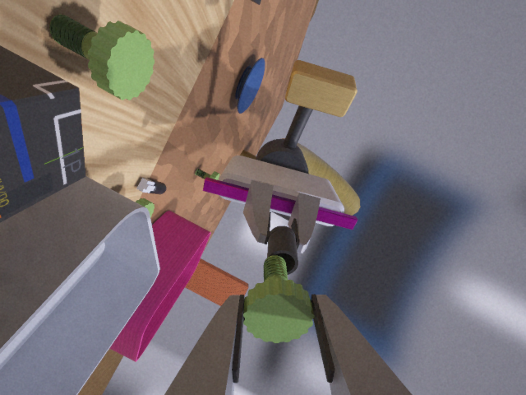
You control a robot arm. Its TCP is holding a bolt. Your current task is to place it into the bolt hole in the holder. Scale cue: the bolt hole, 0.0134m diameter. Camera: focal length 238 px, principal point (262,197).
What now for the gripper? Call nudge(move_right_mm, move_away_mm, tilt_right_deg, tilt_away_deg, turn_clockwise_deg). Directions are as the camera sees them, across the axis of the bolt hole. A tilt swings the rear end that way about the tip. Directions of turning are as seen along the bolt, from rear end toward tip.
nudge(4.2, 0.0, -3, 0, 0)

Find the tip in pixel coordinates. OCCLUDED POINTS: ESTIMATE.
(274,263)

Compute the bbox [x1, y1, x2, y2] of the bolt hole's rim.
[270, 253, 295, 272]

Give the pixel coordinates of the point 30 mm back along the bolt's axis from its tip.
(277,311)

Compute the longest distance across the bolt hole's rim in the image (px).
25 px

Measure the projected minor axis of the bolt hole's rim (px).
20 px

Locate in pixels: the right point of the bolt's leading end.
(285,263)

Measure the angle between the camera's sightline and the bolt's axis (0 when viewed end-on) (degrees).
40.1 degrees

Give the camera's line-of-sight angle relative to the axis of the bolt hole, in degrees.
40.2 degrees

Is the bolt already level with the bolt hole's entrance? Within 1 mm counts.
yes

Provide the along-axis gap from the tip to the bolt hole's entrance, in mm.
0.5 mm

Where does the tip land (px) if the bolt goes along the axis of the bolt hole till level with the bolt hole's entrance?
(274,263)

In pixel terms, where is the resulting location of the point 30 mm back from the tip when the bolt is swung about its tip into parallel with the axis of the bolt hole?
(273,311)

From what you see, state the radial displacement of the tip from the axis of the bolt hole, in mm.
4.2 mm
